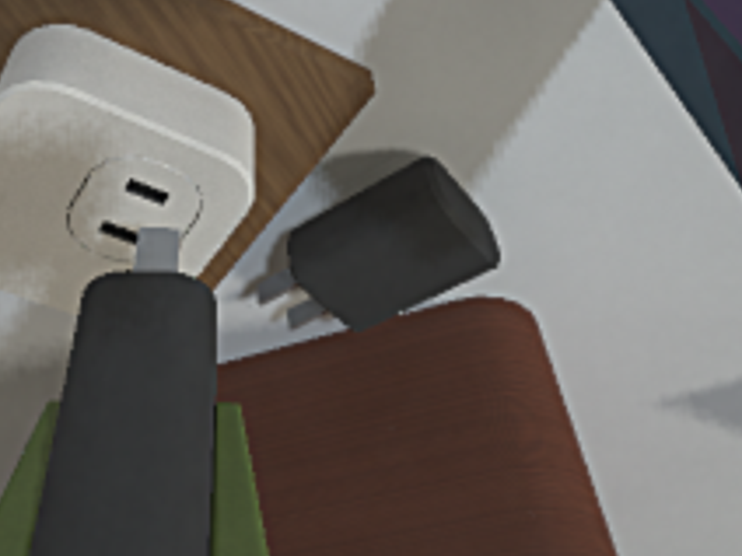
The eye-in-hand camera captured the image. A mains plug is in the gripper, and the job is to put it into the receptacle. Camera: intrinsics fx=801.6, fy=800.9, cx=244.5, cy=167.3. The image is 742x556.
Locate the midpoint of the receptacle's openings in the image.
(133, 213)
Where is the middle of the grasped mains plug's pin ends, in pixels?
(161, 257)
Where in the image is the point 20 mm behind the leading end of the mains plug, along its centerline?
(150, 362)
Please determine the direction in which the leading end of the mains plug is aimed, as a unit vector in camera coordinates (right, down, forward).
[0.00, -0.65, 0.76]
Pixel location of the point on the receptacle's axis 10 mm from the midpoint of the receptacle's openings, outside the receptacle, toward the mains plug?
(127, 250)
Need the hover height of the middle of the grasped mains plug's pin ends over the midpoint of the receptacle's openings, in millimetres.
25.1
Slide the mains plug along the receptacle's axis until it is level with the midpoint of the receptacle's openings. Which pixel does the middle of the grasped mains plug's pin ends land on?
(172, 157)
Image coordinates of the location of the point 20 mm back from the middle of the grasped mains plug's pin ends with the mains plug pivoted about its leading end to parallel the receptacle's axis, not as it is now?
(150, 362)
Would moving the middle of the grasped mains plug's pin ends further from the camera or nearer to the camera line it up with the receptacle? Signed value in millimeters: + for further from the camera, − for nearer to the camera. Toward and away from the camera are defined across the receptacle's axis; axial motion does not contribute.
15.6
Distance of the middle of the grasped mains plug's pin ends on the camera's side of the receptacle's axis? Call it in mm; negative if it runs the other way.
15.6
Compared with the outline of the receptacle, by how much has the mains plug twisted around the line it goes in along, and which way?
Anticlockwise, 28°.
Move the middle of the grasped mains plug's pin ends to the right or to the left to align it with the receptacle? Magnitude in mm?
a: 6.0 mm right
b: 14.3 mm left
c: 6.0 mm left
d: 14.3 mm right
c
